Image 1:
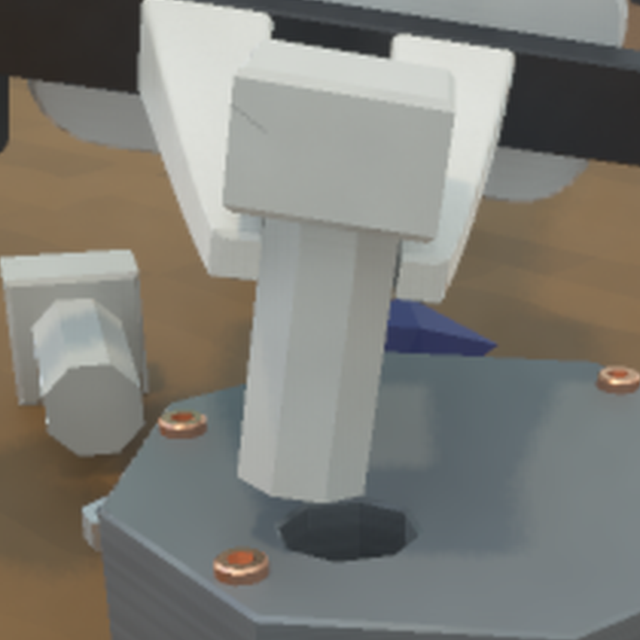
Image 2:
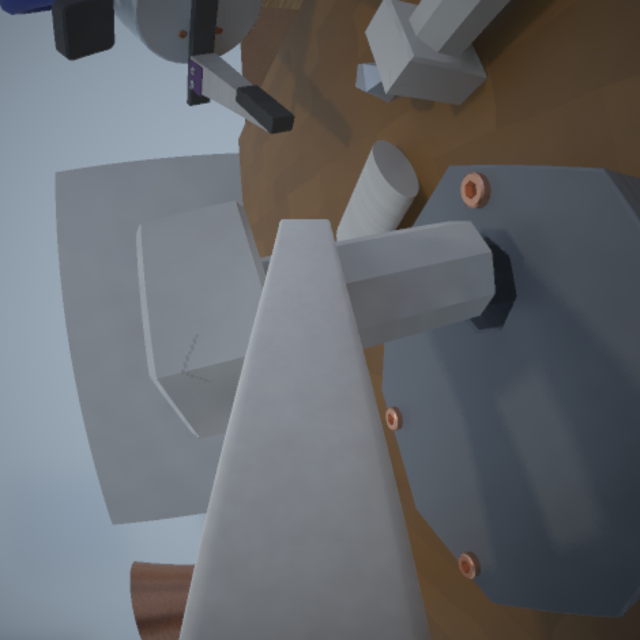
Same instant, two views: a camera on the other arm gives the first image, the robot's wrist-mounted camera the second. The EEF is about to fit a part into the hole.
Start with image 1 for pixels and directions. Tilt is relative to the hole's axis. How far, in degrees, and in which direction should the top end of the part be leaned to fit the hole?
8° to the left

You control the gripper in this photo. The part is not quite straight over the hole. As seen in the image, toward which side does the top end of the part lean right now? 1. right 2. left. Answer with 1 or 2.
1

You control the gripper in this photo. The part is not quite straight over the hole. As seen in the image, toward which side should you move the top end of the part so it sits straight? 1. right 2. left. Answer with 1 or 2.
2

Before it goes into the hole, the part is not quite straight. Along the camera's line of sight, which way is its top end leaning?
Away from the camera

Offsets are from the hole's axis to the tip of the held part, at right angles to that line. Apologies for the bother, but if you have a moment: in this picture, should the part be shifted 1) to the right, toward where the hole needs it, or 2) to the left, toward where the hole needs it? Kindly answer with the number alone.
1

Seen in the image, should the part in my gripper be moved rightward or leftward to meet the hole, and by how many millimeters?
Rightward, 5.6 mm
